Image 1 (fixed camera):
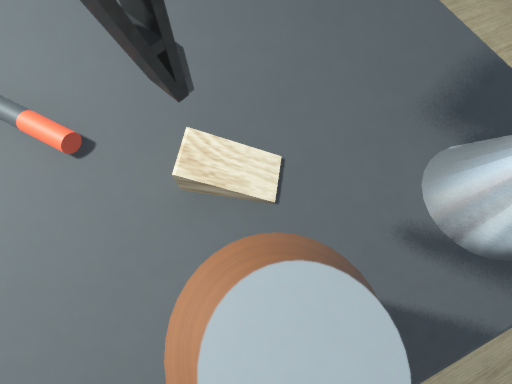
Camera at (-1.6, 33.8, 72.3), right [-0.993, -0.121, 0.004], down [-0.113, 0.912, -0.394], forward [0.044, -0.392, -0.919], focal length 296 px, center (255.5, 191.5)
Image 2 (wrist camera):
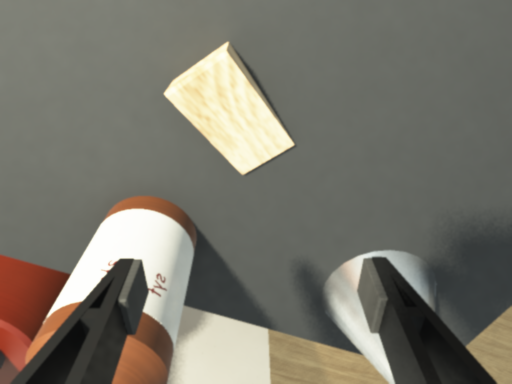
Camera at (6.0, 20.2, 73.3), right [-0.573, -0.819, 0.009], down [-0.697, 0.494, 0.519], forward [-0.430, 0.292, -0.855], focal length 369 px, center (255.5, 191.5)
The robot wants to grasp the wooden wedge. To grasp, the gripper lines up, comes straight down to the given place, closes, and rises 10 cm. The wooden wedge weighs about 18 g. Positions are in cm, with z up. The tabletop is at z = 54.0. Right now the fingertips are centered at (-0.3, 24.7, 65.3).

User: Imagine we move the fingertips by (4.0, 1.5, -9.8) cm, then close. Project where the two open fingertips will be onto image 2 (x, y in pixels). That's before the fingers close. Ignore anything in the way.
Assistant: (114, 95) and (244, 95)

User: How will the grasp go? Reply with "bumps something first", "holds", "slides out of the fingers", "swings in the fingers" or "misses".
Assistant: bumps something first

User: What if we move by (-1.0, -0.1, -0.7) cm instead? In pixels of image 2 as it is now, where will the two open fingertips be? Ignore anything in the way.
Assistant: (175, 278) and (370, 277)

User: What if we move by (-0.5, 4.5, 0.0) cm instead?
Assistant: (58, 341) and (246, 340)

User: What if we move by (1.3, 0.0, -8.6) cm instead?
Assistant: (171, 131) and (303, 131)
